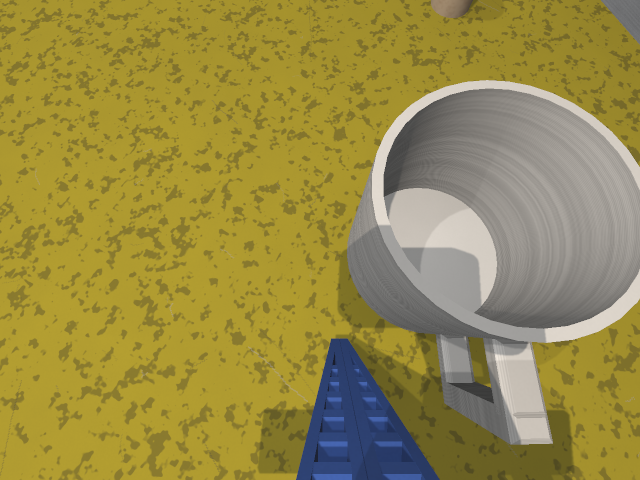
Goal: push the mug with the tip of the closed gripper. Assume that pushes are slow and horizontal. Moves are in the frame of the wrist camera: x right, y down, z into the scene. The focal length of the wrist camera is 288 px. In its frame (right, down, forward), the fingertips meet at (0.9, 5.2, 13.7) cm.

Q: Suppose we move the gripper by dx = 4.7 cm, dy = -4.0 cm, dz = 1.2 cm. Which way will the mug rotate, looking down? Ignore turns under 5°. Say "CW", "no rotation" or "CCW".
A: no rotation

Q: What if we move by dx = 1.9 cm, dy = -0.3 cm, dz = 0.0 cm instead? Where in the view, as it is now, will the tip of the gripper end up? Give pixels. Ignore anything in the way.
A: (380, 344)
